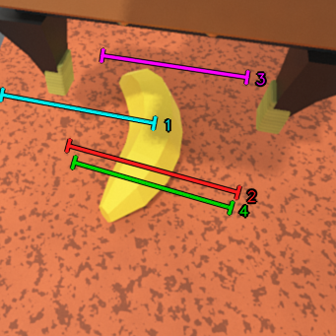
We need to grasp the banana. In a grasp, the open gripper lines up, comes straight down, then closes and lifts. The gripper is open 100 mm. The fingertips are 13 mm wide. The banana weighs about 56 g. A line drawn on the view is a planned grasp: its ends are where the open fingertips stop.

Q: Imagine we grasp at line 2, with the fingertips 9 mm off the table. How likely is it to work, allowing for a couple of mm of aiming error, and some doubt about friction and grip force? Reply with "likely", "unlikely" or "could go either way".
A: likely
